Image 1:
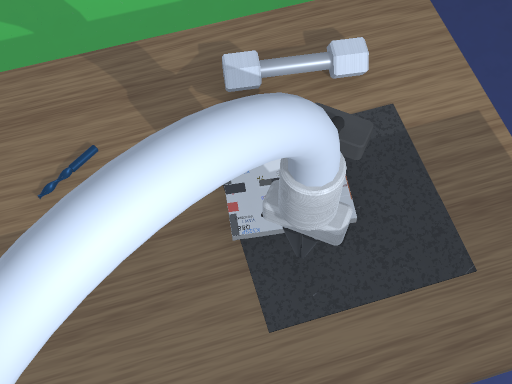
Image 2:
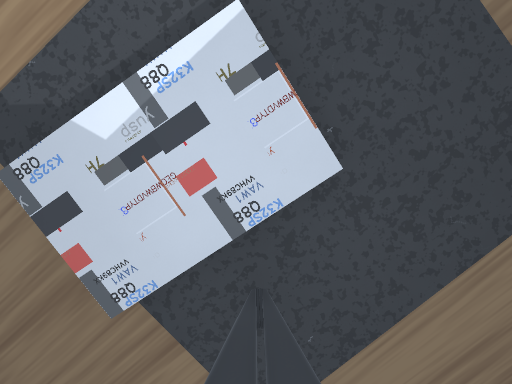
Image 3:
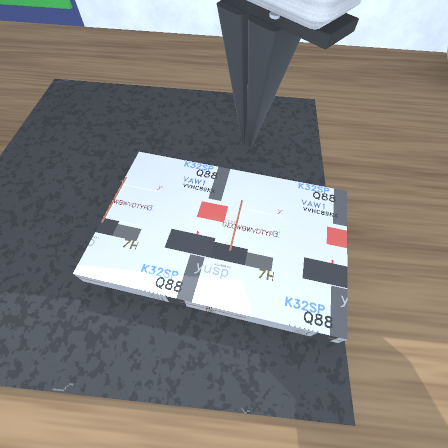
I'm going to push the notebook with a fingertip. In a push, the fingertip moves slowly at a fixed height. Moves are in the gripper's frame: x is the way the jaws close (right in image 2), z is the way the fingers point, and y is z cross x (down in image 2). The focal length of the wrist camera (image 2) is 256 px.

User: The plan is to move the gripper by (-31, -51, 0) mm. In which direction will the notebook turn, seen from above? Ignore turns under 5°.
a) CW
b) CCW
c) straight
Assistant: c
